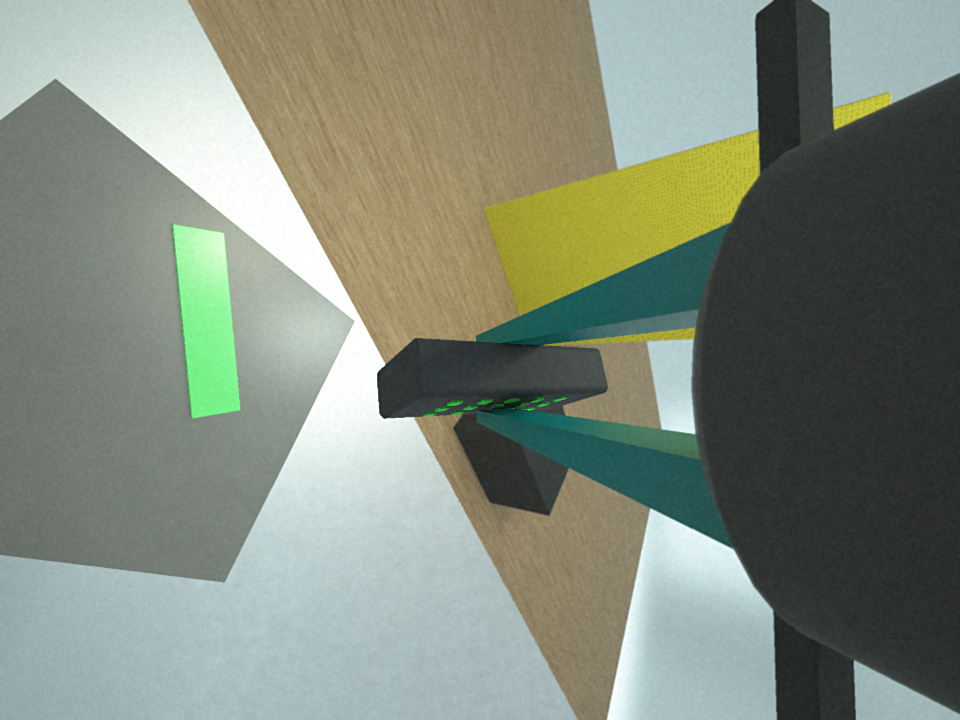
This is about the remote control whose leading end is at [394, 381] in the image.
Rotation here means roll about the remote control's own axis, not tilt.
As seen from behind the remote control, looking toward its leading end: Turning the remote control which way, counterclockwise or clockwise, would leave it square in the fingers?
counterclockwise
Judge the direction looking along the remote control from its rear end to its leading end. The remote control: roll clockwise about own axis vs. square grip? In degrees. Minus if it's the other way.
+16
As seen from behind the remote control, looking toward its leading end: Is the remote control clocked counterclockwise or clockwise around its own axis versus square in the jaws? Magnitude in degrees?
clockwise, 16 deg
